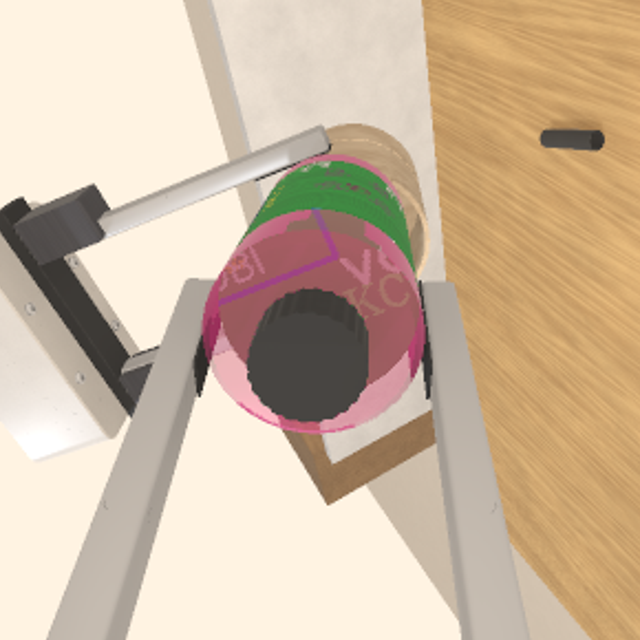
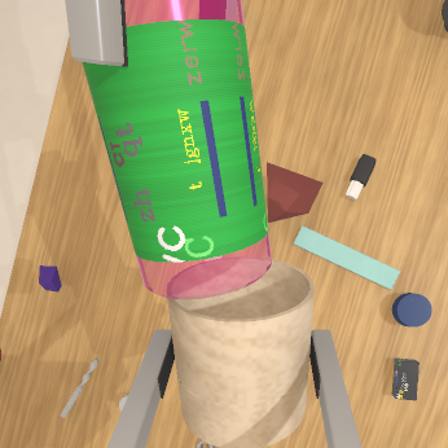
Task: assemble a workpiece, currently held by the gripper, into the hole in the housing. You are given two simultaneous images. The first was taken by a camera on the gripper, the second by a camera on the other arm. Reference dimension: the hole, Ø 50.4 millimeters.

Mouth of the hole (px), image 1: [350, 244]
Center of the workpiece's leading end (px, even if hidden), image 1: [334, 222]
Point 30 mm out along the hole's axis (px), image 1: [349, 286]
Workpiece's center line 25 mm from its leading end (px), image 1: [330, 245]
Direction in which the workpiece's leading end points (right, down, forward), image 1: [0.01, -0.29, 0.96]
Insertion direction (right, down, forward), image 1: [0.00, -0.41, 0.91]
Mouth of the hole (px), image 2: [240, 284]
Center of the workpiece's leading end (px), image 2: [209, 273]
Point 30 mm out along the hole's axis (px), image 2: [238, 202]
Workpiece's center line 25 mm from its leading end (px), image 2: [195, 203]
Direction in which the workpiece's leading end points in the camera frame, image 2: [0.12, 0.89, 0.45]
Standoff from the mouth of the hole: 4.5 mm
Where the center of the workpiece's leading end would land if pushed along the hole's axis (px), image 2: [210, 285]
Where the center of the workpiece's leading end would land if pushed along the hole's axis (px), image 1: [335, 216]
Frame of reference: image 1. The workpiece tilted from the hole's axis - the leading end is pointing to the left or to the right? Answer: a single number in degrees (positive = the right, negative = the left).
1
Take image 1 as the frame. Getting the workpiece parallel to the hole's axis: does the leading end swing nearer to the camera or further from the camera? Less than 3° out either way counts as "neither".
Nearer
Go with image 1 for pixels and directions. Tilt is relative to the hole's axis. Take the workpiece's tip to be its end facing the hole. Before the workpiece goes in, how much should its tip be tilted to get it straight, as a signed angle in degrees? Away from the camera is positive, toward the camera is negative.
-7°
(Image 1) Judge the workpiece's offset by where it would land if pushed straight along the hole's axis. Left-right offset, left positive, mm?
5.8 mm
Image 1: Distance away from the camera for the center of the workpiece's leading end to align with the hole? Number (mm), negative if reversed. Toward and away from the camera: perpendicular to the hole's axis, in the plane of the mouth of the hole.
9.6
